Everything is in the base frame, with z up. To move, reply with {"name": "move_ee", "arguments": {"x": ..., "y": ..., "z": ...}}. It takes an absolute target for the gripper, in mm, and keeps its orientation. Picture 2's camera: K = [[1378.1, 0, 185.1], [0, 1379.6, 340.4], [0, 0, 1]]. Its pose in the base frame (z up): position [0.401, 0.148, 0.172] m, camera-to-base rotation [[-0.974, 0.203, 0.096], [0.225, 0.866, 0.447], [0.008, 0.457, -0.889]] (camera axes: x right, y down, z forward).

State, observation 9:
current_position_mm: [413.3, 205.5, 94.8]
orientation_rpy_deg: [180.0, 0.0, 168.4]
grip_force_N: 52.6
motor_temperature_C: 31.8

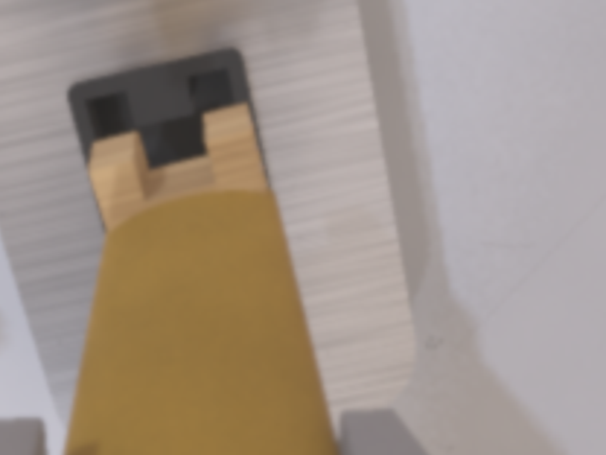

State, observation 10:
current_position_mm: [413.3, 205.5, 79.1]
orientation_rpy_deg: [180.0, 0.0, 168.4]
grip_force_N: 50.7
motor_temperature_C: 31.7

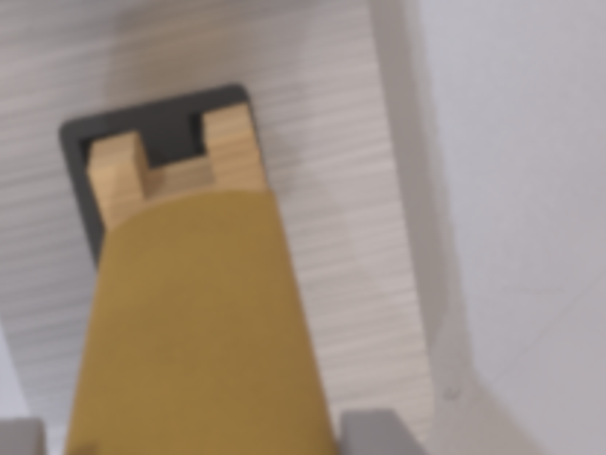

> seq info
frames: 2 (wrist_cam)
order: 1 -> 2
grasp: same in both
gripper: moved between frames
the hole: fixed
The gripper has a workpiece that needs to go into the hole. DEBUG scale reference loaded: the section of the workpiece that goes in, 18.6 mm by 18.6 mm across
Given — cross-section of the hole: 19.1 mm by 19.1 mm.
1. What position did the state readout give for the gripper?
[413.3, 205.5, 79.1]

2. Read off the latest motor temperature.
31.7 C

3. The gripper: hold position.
{"name": "move_ee", "arguments": {"x": 413.3, "y": 205.5, "z": 79.1}}
